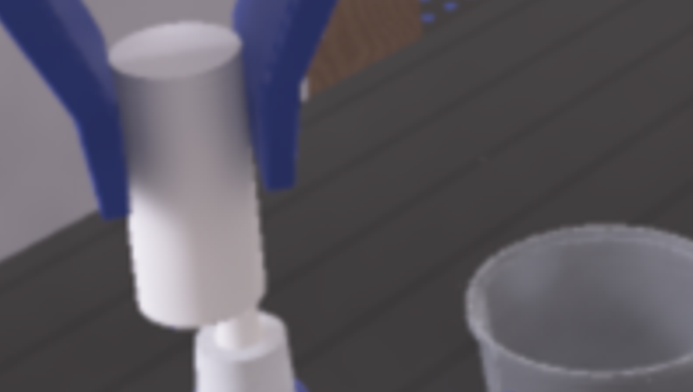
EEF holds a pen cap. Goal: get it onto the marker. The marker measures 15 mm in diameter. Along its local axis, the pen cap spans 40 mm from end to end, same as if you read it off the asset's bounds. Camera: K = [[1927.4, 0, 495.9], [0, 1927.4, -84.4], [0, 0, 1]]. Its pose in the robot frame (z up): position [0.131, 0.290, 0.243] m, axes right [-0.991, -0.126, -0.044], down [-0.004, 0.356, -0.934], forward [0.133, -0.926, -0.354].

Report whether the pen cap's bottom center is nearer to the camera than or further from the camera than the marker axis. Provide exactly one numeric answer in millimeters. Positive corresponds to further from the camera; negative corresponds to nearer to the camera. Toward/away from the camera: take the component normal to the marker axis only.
-4
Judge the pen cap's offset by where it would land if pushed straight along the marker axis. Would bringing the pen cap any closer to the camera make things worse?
Yes
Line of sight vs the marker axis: 59°
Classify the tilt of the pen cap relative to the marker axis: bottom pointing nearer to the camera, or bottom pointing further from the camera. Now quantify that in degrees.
0°
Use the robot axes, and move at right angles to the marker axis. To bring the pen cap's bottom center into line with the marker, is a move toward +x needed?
No
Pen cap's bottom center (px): (202, 294)
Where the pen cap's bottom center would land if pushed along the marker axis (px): (204, 307)
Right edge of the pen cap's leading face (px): (264, 285)
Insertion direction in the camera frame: [0.04, 0.93, 0.35]
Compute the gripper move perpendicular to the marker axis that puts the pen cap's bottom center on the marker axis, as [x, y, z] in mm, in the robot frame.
[-3.5, -5.0, 0.0]
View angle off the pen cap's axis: 59°
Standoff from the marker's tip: 2 mm
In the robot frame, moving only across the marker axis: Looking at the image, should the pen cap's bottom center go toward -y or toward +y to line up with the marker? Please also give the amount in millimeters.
-y, 5 mm
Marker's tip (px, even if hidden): (235, 289)
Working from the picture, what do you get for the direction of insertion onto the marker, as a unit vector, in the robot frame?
[0.00, 0.00, -1.00]
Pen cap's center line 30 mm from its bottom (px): (181, 111)
